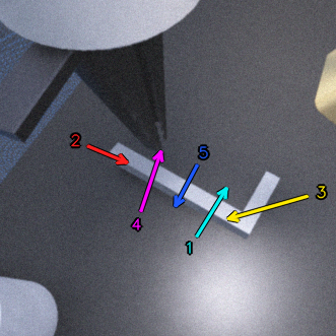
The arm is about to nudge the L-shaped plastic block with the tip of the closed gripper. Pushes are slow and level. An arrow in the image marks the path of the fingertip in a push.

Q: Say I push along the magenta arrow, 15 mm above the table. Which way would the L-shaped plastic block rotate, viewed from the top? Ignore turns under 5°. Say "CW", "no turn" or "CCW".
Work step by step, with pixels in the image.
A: The push goes from [141, 210] to [160, 151].
In the image, it goes mostly up.
The center of mass is at [199, 192].
The push's line passes left of the center of mass.
Pushing up, left of the center of mass, turns it clockwise.
Answer: CW
